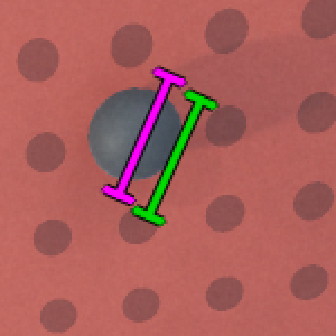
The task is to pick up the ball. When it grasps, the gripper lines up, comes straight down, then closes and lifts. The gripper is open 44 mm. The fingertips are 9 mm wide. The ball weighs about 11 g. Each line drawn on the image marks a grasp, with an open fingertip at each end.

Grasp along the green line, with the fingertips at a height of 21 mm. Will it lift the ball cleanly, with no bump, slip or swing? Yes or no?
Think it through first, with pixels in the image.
Open fingertips: (148, 216) and (200, 99)
Way in: clear.
The fingers overlap it by 7 mm from their tips.
They only catch its edge, so the first finger pushes it aside.
Answer: No
